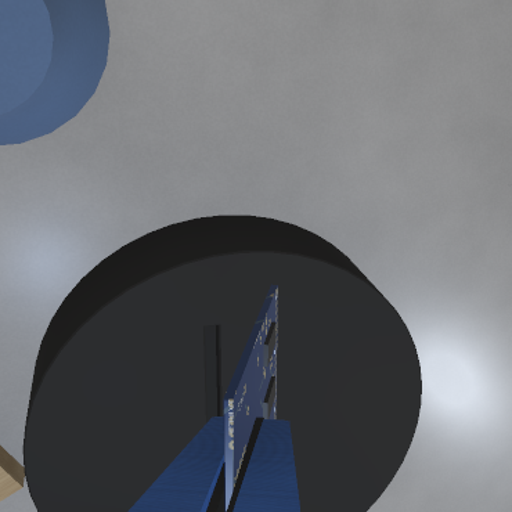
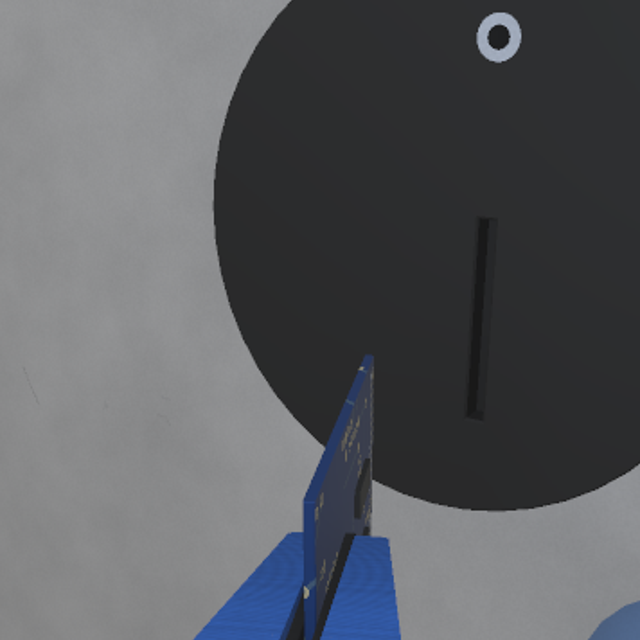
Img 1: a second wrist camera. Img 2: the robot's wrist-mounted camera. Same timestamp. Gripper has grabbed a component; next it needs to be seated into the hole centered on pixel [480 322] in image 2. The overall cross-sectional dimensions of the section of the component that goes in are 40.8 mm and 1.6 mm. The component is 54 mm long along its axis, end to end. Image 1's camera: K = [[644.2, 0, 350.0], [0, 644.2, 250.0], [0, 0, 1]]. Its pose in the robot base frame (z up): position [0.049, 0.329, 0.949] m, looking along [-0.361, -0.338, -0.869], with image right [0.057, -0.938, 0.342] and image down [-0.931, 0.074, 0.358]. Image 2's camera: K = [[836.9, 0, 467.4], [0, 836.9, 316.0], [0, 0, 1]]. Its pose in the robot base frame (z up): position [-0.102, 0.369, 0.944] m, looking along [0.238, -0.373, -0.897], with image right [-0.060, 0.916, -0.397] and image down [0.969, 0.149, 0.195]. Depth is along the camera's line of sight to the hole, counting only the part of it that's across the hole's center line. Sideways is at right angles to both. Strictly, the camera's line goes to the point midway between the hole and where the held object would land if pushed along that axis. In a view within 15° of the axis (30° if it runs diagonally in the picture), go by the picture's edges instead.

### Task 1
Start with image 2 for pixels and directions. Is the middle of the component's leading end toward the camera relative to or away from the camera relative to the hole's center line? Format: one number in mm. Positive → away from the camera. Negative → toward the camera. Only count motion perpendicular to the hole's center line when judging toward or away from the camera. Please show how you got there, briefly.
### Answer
Image 2: leading end at (368, 453), hole at (480, 322)
Image 1: leading end at (273, 360), hole at (213, 392)
Let g be the gap along the axis, d the offset away from image 2's camera, and s the offset downward in image 2
s ≈ 10.7 mm
In image 2 it looks 30.9 mm out along the axis: 0.43 g + 0.9 d - 0.06 s = 30.9
In image 1 it looks -2.9 mm out along the axis: 0.56 g - 0.37 d - 0.74 s = -2.9
Solving: g = 24.4 mm, d = 23.4 mm
Answer: 23.4
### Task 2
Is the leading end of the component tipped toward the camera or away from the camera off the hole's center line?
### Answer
away
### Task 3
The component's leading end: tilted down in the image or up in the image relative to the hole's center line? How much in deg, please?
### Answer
up, 16 degrees
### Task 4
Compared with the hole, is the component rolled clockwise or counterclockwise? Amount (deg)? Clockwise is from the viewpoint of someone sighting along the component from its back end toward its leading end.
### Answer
0 degrees
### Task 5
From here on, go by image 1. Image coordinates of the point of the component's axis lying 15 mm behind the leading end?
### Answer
(264, 390)
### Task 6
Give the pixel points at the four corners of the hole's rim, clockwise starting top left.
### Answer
(205, 327), (218, 325), (221, 451), (208, 453)
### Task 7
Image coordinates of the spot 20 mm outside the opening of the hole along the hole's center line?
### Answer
(225, 433)
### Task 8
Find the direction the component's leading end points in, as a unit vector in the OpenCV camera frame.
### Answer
[0.03, -0.30, 0.95]
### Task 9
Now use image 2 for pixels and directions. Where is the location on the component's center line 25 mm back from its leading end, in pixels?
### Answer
(346, 522)
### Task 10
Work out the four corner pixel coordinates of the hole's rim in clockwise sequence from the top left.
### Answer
(478, 218), (495, 220), (481, 421), (465, 418)
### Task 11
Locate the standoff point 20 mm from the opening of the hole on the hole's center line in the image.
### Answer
(438, 344)
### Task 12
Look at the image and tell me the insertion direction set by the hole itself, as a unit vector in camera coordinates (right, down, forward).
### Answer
[0.40, -0.20, 0.90]
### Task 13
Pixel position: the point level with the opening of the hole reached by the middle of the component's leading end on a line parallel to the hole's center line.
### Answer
(424, 416)
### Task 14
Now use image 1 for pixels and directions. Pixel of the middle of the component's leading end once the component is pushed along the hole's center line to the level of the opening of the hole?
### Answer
(253, 317)
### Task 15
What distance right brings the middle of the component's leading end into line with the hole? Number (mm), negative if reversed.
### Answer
-17.8
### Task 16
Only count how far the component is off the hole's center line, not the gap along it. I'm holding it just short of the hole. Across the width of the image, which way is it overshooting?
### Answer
To the right.
